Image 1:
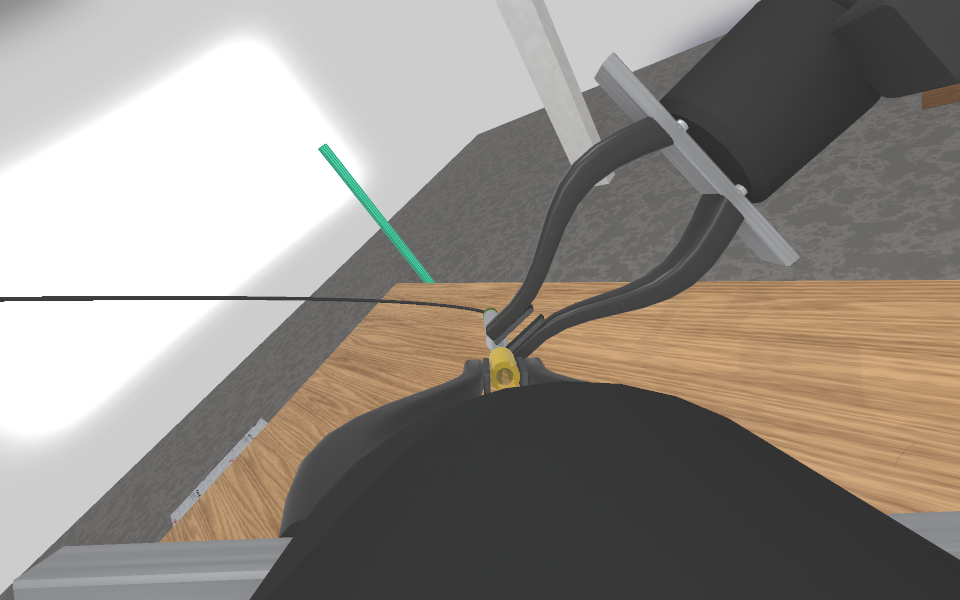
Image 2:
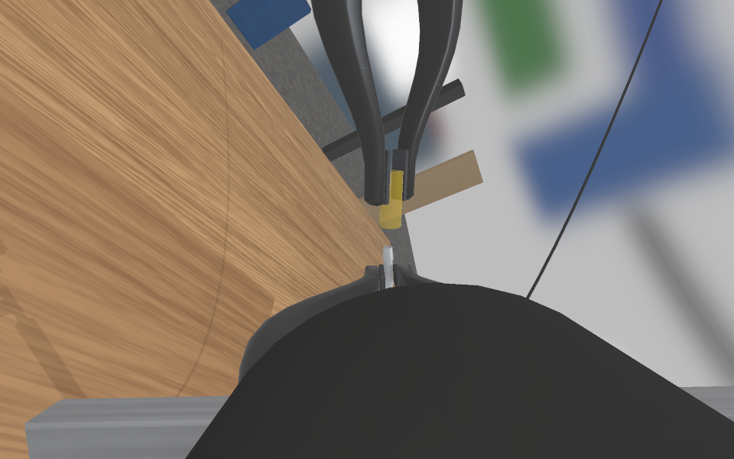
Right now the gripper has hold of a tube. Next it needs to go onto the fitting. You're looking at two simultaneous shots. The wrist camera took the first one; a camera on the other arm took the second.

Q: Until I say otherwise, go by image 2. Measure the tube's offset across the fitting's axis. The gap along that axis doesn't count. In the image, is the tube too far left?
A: No
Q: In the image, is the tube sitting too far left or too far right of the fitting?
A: Right
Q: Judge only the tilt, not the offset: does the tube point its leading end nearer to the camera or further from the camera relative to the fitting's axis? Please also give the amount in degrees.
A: 1 degree further
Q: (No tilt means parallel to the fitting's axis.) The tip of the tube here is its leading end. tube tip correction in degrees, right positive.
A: 2
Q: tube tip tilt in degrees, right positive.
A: -2
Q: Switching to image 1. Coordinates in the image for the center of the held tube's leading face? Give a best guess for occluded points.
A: (501, 359)
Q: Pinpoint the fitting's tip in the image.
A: (500, 355)
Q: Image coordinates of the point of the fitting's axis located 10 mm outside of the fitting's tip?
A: (502, 361)
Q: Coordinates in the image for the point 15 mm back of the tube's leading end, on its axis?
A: (503, 368)
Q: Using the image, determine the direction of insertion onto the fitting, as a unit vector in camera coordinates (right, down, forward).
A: [-0.03, -0.12, 0.99]
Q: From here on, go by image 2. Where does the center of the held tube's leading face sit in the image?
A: (389, 226)
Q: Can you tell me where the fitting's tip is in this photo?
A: (387, 246)
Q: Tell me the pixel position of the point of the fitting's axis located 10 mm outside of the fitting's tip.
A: (387, 227)
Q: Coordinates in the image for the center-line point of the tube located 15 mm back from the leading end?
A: (390, 195)
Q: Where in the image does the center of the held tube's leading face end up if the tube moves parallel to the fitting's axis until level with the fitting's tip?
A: (390, 247)
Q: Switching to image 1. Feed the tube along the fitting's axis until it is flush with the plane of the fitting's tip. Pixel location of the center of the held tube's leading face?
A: (499, 352)
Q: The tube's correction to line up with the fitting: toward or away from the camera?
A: Away
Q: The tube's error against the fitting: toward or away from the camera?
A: Toward
